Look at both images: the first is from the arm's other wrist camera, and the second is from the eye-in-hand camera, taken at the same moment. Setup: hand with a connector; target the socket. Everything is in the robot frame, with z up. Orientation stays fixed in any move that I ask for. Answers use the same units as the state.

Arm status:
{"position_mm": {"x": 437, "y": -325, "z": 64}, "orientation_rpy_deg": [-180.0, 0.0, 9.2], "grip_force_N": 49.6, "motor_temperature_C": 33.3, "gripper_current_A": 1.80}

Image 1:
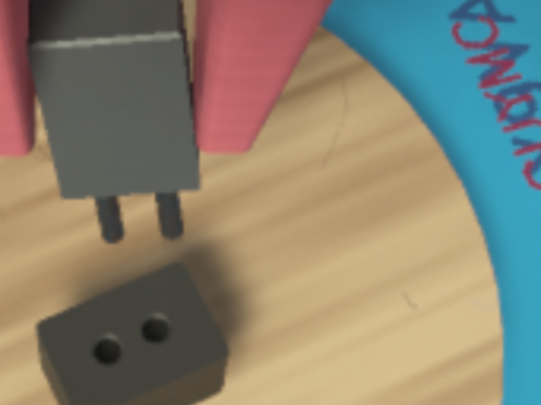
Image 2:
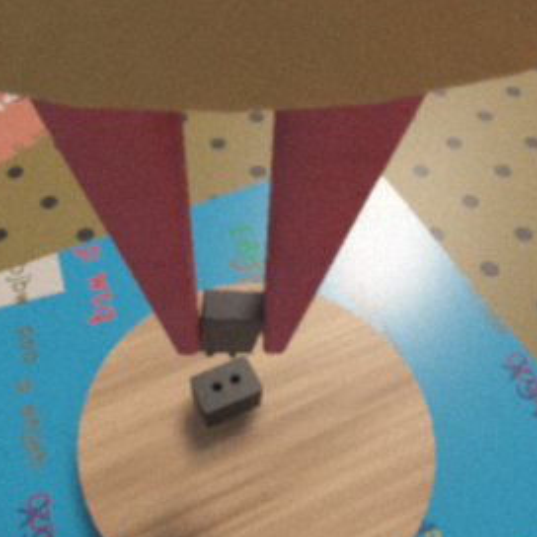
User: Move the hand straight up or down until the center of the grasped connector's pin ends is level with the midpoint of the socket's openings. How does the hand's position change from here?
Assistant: {"x": 0, "y": 0, "z": -19}
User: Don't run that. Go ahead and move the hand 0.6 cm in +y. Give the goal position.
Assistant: {"x": 437, "y": -319, "z": 64}
